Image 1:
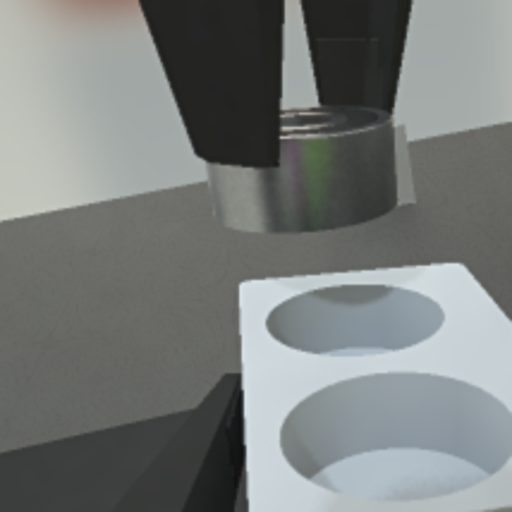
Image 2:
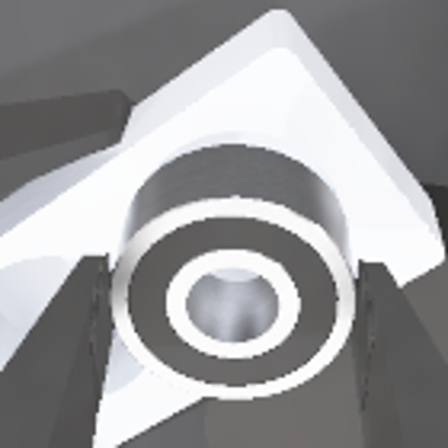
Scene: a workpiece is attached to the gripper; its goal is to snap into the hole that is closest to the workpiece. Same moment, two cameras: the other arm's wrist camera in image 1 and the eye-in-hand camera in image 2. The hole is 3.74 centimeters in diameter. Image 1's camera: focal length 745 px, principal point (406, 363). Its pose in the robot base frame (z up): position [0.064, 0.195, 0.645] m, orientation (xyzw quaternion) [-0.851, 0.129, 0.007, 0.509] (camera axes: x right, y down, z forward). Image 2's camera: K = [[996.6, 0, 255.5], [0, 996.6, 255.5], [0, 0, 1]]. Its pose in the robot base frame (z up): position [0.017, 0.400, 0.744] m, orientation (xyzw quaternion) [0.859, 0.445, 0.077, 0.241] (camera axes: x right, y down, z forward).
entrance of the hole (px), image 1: (355, 316)
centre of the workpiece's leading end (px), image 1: (306, 205)
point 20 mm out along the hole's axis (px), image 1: (351, 223)
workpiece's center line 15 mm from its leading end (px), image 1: (298, 128)
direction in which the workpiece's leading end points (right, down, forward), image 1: [0.04, 0.89, 0.46]
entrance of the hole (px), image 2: (239, 220)
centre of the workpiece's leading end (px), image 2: (235, 246)
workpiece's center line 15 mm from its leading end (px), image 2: (233, 300)
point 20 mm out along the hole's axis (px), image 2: (238, 285)
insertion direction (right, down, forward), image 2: [0.00, -0.57, 0.82]
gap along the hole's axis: 2.27 cm
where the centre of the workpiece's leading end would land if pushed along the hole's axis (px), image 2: (238, 174)
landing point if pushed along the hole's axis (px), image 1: (314, 309)
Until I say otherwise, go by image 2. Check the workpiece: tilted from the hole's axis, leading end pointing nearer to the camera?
no
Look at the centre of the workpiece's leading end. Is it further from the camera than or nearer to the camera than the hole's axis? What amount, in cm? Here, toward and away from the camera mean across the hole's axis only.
nearer, 0.98 cm
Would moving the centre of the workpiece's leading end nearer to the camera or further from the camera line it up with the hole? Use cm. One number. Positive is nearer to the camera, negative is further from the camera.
-0.98
